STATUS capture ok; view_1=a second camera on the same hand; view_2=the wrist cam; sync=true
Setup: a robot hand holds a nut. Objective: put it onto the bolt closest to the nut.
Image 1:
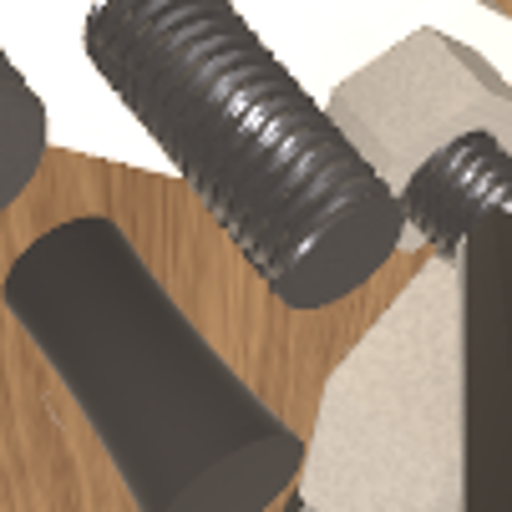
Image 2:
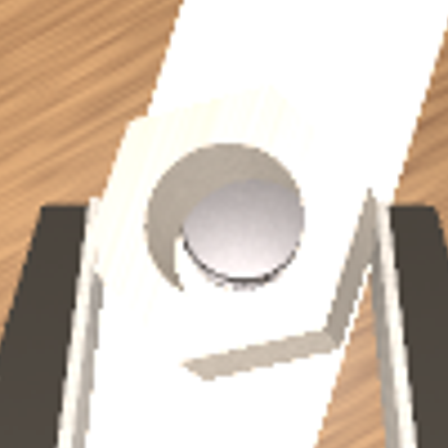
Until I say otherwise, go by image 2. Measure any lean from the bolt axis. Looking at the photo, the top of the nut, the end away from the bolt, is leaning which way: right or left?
left
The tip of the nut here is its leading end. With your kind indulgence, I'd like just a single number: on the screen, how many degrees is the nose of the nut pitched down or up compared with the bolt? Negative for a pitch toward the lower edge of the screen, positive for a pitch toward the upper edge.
-10°
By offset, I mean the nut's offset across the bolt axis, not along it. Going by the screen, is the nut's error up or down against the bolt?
The error is down on the screen.
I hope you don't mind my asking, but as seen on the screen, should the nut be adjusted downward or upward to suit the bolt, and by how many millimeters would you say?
Upward, 4.9 mm
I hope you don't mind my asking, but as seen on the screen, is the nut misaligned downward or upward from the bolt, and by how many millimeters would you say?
Downward, 4.9 mm
